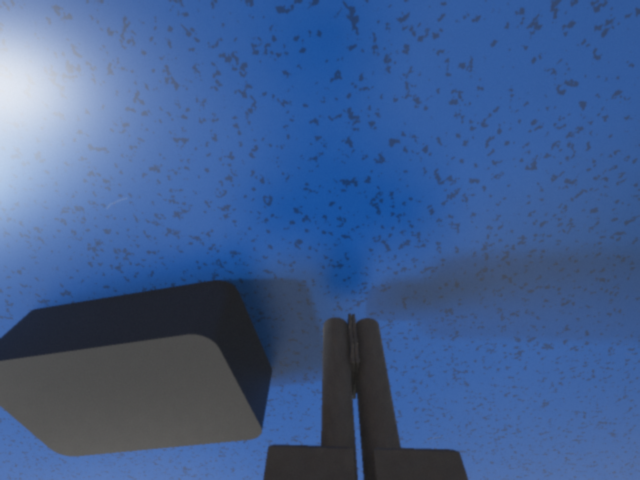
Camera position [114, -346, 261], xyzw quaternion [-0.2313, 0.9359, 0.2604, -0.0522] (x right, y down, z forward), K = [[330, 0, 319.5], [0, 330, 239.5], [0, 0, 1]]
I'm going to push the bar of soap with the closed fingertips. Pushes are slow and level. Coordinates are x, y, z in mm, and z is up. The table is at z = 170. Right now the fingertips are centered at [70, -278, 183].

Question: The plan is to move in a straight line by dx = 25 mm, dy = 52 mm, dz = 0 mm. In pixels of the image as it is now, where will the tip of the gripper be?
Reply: [225, 393]

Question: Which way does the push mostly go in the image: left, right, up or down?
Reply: left

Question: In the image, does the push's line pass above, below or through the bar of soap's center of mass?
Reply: Below it

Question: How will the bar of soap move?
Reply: It slides, and turns clockwise by about 15° (seen from above).
